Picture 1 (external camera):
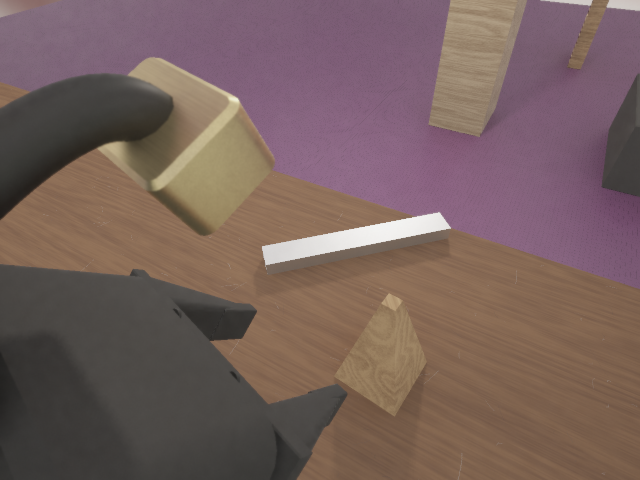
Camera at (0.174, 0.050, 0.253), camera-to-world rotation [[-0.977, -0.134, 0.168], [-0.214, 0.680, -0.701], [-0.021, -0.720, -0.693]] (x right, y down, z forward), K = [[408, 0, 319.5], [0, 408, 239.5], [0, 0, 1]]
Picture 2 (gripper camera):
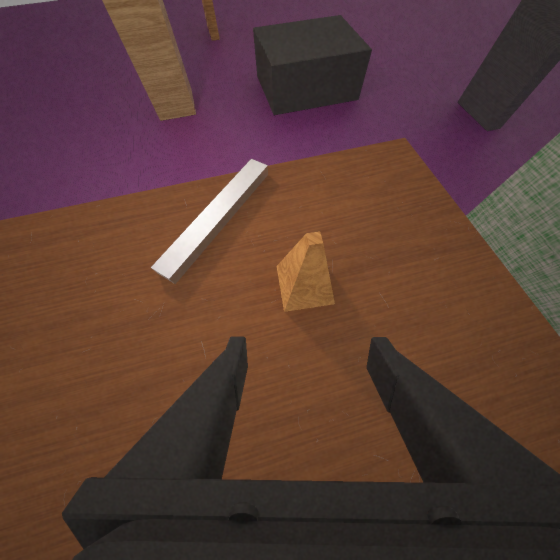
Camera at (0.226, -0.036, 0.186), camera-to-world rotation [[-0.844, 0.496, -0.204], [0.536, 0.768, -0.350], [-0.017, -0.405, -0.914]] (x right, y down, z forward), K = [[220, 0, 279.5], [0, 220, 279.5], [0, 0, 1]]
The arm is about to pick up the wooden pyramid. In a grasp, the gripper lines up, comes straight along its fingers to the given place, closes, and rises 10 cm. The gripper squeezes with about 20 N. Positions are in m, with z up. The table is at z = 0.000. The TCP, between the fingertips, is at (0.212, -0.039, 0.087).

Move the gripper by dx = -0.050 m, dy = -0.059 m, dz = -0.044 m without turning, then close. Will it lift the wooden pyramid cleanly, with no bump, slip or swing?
Yes.

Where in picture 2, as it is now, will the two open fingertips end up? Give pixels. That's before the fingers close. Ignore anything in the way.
(276, 251) and (345, 251)
